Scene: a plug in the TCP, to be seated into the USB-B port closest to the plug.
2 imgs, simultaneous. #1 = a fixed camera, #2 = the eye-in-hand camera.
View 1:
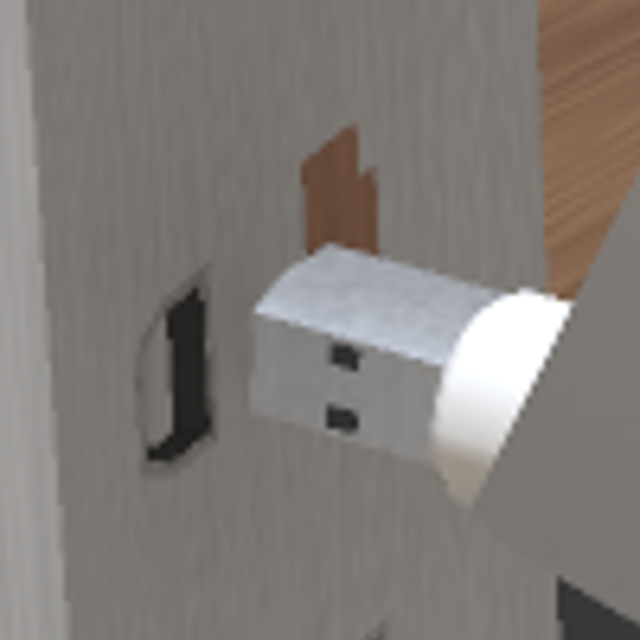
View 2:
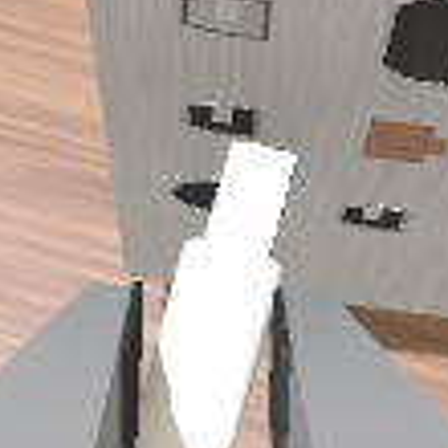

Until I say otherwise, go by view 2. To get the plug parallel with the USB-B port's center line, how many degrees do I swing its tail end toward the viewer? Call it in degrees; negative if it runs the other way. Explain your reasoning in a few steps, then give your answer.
If it were straight, the plug would be seen about 70° from end-on
It's seen about 76° from end-on
Its tail end leans 76 - 70 = 6° away from the viewer, so its tip points toward the viewer
Answer: 6
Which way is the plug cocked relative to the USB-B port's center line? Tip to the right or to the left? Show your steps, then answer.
Tip at (264, 153)
30 mm back along its center line: (191, 409)
If it were straight, that would be at (230, 413)
The difference has a component of 38.8 px to the left
At about 9.12 px/mm, that's 38.8 / 9.12 = 4.3 mm
Its tail end leans asin(4.3 / 30) = 8° that way, so its tip points to the right
Answer: right
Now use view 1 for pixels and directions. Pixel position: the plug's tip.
(285, 336)
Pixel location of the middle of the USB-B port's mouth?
(175, 382)
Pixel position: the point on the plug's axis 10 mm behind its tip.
(453, 385)
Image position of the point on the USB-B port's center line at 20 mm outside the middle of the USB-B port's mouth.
(540, 426)
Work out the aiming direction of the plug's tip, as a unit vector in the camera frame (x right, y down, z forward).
[-0.90, -0.25, 0.35]
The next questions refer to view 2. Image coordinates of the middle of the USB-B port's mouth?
(221, 119)
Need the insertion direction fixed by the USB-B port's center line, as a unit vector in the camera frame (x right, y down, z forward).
[0.13, -0.97, 0.22]
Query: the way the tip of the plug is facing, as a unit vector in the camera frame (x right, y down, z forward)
[0.27, -0.96, 0.12]
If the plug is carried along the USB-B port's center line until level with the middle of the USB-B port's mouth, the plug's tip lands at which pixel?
(268, 122)
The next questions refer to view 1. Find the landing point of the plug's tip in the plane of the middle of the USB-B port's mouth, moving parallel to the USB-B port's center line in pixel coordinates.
(217, 328)
